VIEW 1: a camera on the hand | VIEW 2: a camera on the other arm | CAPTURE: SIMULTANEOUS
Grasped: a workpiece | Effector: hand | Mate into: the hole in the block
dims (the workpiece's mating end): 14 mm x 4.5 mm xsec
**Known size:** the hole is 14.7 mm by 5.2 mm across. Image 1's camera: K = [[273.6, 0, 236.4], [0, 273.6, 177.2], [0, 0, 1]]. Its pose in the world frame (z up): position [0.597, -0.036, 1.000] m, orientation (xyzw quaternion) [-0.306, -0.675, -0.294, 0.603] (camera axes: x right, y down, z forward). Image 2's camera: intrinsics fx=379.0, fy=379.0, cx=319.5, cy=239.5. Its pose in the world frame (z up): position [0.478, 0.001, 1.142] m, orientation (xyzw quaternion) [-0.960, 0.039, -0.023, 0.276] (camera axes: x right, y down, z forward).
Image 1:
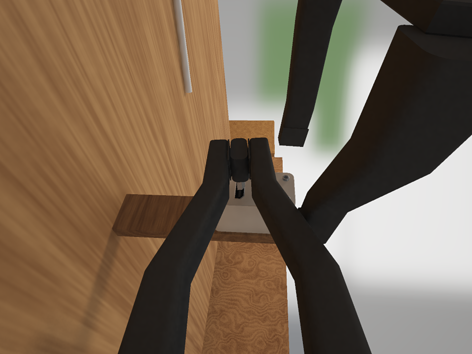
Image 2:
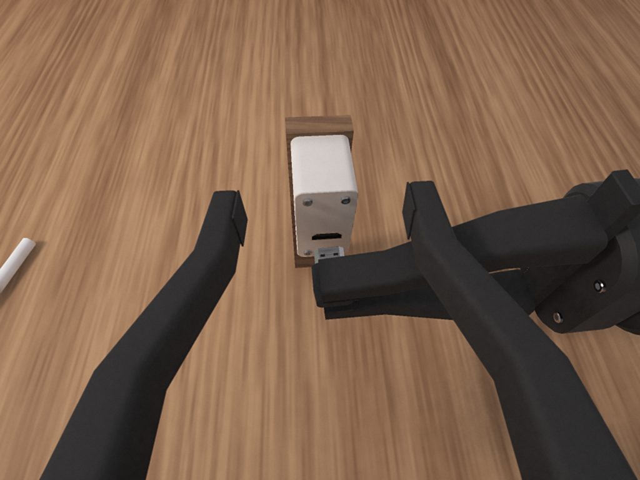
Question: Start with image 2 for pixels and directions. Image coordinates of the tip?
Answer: [328, 249]
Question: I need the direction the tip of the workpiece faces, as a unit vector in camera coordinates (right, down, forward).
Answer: [-0.09, -0.84, 0.53]
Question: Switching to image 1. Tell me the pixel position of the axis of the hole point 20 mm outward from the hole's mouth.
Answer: [238, 167]
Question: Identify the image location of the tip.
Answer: [241, 180]
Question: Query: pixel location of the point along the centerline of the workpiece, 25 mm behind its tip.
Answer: [239, 151]
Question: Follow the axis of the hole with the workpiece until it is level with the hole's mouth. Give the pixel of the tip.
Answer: [241, 189]
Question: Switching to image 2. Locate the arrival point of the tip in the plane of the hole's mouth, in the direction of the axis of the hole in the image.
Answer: [326, 235]
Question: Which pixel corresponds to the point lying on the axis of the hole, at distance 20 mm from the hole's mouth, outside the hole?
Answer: [330, 272]
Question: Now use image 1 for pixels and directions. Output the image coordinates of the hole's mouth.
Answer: [239, 189]
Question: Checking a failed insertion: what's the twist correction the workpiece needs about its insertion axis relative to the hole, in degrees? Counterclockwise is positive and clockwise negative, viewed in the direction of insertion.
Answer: -5°
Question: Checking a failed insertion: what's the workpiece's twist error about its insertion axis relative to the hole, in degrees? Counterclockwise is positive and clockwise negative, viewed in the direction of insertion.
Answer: 5°
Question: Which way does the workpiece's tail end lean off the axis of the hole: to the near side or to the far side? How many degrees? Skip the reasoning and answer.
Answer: 0 degrees
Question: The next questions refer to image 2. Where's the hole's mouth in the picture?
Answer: [326, 236]
